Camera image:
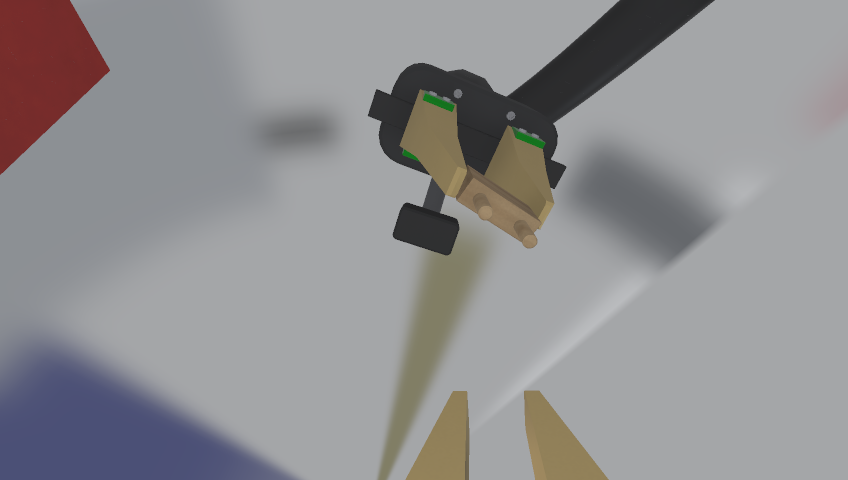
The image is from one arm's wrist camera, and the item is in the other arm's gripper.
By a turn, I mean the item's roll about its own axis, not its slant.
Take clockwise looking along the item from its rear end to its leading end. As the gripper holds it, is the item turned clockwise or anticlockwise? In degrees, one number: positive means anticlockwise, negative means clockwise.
12
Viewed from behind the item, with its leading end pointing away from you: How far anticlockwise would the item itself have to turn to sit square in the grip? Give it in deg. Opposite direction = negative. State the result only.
-12
